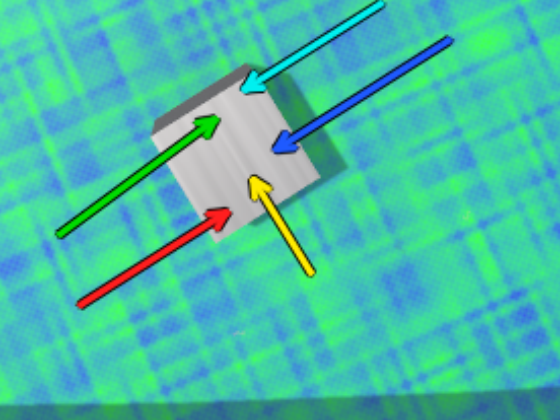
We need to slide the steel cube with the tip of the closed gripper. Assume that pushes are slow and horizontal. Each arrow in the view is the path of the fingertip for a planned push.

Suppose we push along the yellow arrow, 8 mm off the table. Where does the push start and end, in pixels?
From [311, 273] to [253, 179]

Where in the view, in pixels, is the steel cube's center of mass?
[231, 146]

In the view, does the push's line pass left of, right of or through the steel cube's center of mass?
Through it

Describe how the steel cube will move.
It slides along with almost no turn.
